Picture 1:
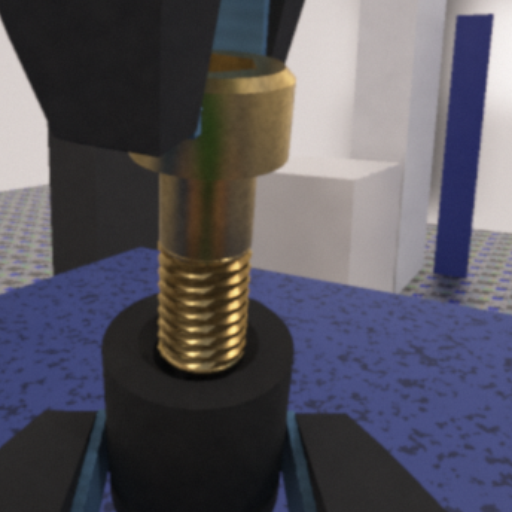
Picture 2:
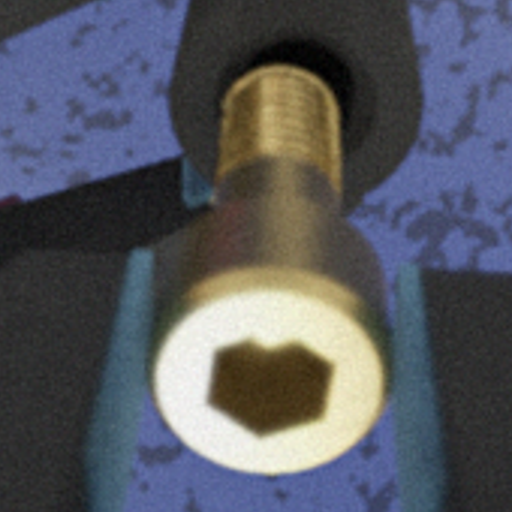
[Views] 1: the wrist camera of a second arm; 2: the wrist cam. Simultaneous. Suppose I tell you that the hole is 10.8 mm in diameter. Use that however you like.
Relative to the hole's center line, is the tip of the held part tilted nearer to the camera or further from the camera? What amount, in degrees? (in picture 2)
0 deg
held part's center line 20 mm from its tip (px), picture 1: (207,185)
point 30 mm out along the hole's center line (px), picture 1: (204,83)

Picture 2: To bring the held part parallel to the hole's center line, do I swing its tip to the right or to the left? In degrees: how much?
0 deg
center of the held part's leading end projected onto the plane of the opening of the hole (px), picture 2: (280,113)

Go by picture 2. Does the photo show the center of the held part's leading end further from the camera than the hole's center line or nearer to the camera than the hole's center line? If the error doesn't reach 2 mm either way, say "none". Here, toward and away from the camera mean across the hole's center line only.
none

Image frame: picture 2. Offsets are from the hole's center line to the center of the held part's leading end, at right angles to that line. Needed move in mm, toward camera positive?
1.0 mm
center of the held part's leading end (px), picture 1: (201,347)
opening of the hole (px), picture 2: (295,104)
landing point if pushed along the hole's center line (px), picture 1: (201,348)
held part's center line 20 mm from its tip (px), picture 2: (274,259)
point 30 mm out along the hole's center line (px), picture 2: (288,344)
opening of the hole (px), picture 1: (198,339)
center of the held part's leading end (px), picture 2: (280,114)
